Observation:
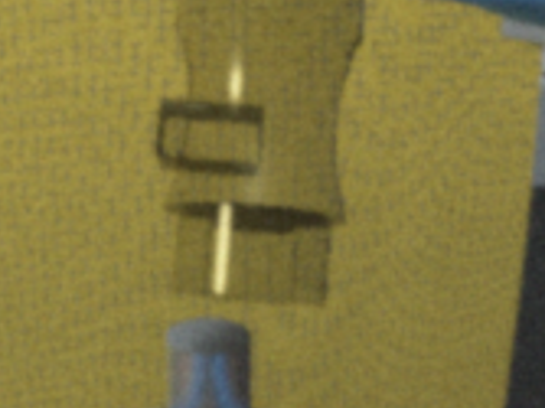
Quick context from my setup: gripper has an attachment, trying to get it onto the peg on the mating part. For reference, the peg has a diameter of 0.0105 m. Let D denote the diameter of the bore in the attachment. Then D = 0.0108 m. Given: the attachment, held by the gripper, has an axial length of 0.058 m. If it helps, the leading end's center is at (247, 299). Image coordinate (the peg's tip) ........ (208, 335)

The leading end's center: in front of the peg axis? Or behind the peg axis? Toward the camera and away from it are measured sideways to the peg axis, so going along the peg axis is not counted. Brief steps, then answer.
Leading end at (247, 299), peg at (208, 335)
Gap along the axis ≈ 5.4 mm
Pushed straight on, it lands at (247, 340)
Its miss has a component of 5.0 px toward the viewer
Scale that way ≈ 3.58 px/mm
Offset = 5.0 / 3.58 = 1.4 mm
=> In front
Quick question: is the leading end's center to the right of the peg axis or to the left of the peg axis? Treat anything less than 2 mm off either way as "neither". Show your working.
Leading end at (247, 299), peg at (208, 335)
Gap along the axis ≈ 5.4 mm
Pushed straight on, it lands at (247, 340)
Its miss has a component of 38.8 px to the right
Scale that way ≈ 8.22 px/mm
Offset = 38.8 / 8.22 = 4.7 mm
=> Right
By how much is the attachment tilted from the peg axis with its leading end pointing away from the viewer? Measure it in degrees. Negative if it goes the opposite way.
-25
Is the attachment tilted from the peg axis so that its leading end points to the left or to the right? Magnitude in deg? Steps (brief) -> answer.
Leading end at (247, 299)
30 mm back along its center line: (267, 55)
If it were straight, that would be at (249, 47)
The difference has a component of 21.2 px to the right
At about 8.63 px/mm, that's 21.2 / 8.63 = 2.5 mm
Its rear end leans asin(2.5 / 30) = 5° that way, so its leading end points to the left
=> Left, 5°
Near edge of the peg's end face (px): (207, 355)
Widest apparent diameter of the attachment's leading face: 154 px
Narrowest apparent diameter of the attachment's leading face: 5 px
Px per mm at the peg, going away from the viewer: 3.5
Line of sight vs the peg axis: 64°
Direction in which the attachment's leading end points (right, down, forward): [-0.08, 1.00, -0.05]
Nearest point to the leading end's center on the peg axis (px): (208, 295)
